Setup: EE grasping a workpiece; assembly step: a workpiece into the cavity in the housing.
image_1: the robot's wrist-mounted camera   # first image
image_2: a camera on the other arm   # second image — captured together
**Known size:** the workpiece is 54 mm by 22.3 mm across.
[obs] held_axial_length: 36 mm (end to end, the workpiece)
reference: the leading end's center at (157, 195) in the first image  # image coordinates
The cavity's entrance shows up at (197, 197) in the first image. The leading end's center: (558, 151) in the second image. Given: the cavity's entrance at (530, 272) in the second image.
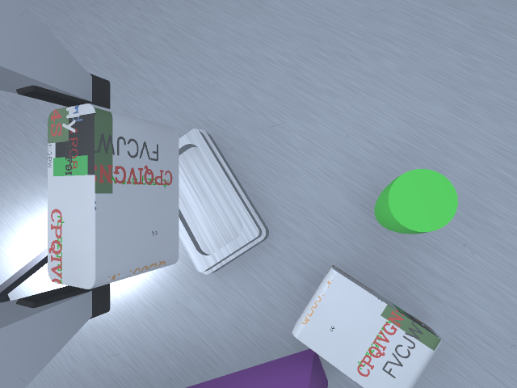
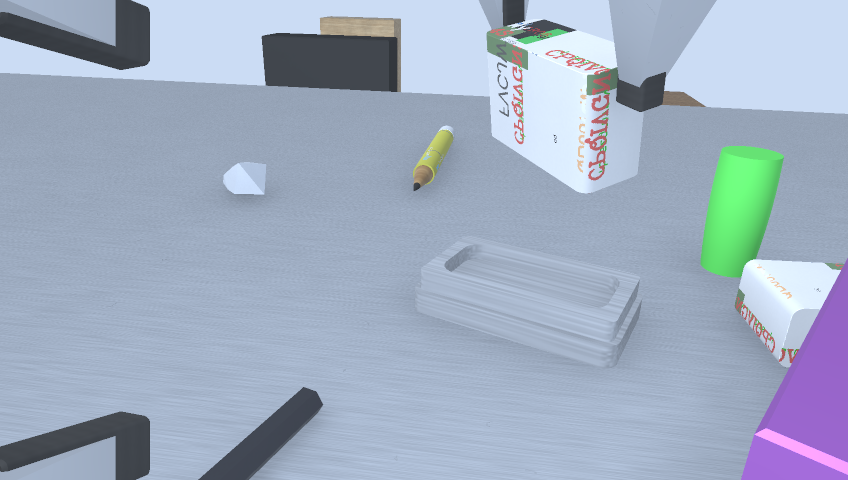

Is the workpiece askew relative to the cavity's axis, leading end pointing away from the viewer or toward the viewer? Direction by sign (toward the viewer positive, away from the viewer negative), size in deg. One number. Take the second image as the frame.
-13
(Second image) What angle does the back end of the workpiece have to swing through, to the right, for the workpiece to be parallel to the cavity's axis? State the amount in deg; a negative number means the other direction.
5
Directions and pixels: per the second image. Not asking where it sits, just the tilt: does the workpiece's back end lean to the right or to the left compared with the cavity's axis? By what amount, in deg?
5° left
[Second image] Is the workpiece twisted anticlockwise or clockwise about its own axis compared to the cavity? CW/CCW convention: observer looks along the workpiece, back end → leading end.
clockwise
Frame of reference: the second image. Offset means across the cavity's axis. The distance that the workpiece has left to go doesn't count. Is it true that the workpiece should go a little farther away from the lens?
Yes
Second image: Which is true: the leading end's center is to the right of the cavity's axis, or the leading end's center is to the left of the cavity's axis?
right
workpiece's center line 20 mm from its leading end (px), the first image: (115, 196)
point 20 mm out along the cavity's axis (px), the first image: (180, 193)
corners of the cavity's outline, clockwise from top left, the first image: (152, 168), (193, 138), (247, 230), (202, 260)
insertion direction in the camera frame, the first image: [0.23, 0.13, 0.96]
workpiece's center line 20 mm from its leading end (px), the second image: (559, 94)
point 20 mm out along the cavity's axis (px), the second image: (534, 222)
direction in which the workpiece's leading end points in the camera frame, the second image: [0.11, 0.82, 0.57]
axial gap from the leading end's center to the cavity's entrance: 46.2 mm
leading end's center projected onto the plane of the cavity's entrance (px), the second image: (545, 276)
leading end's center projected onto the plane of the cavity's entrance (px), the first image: (203, 206)
